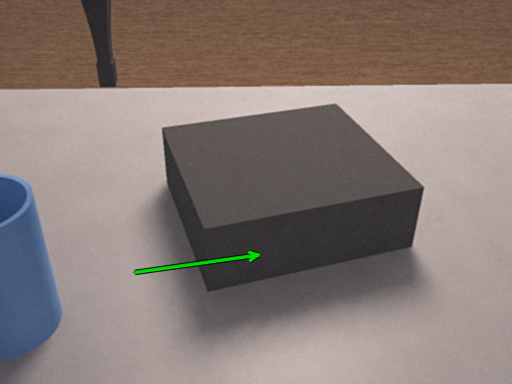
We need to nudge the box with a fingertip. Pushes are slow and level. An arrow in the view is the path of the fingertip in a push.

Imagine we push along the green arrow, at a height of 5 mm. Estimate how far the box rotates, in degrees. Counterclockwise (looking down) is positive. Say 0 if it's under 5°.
17
